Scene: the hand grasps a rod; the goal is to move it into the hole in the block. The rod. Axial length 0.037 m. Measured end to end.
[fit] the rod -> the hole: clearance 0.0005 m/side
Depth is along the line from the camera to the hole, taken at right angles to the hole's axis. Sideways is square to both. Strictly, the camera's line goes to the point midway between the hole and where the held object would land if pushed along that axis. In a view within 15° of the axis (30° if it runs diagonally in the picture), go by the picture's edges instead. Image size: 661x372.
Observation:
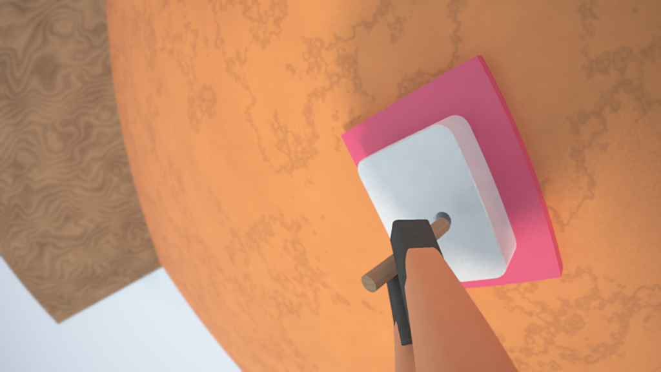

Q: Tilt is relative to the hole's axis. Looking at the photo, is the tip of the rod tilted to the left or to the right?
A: To the right.
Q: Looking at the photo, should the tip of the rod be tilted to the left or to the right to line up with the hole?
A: To the left.
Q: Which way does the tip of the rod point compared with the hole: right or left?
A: Right
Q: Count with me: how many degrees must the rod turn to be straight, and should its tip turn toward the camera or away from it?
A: 3 degrees, away from the camera.
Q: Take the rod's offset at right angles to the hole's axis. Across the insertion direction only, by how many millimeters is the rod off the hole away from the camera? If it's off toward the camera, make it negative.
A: -4.2 mm
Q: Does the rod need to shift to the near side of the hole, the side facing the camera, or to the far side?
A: far
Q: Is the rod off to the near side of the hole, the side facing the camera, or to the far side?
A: near
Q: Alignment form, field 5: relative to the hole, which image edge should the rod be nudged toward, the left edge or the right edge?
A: Left edge
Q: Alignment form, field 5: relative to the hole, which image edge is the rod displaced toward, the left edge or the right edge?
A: Right edge
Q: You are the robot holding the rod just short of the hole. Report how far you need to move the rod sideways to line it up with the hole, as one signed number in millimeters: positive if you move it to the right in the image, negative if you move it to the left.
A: -1.1 mm
